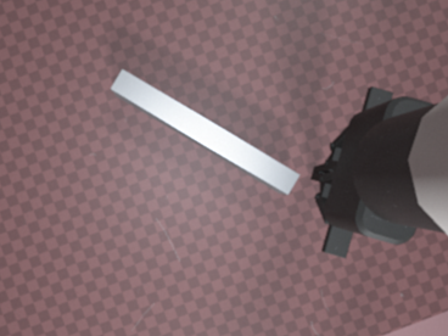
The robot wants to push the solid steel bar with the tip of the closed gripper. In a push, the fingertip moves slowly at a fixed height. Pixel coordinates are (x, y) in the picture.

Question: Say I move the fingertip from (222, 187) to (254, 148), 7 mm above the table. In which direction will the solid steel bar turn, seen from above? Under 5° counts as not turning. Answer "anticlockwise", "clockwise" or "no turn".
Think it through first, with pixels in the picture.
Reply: In the picture, it goes mostly up.
The center of mass is at (204, 133).
The push's line passes right of the center of mass.
Pushing up, right of the center of mass, turns it counterclockwise.
Answer: anticlockwise
